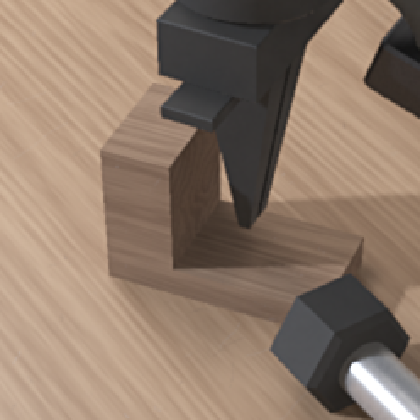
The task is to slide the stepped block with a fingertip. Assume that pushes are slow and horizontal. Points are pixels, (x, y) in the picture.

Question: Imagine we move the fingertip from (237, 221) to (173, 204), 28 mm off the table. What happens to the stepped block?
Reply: It slides along with almost no turn.

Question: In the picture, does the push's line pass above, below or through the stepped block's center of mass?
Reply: Through it
